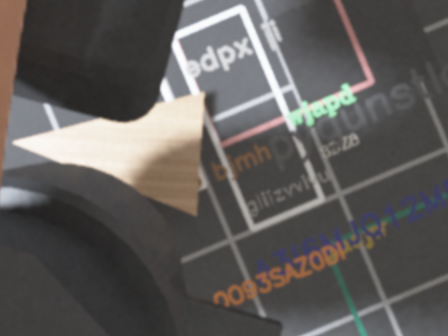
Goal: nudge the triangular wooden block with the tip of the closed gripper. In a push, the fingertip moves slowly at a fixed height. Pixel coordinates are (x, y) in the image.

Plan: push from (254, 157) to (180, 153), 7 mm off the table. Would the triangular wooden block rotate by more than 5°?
No

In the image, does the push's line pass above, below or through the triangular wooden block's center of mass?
Through it

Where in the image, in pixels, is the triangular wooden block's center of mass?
(138, 149)

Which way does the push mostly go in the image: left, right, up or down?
left
